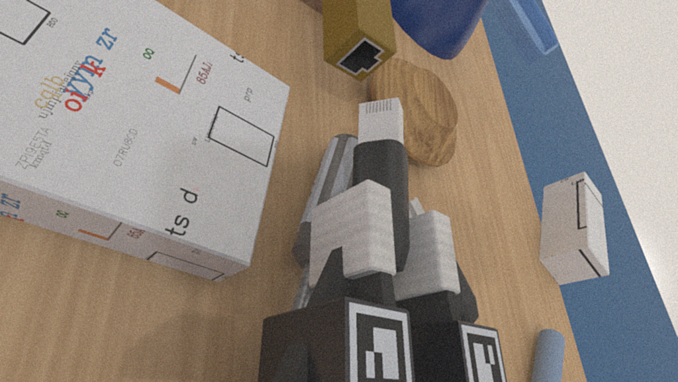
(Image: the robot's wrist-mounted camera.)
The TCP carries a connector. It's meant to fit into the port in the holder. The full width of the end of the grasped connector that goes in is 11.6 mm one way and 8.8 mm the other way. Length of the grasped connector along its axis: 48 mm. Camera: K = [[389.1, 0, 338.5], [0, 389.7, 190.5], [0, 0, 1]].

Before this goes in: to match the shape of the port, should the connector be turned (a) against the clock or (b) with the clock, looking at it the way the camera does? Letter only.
a
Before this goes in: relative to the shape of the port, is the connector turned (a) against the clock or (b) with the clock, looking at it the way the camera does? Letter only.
b
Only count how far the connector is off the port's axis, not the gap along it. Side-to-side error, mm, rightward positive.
5 mm
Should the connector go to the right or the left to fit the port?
It should go to the left.
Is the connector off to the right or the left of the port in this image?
The right
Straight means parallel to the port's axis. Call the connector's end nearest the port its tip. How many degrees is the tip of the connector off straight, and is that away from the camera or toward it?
5°, toward the camera
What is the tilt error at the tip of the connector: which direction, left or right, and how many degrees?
Right, 5°
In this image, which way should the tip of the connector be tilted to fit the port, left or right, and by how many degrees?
Left, 5 degrees
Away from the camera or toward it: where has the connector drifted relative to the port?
Away from it
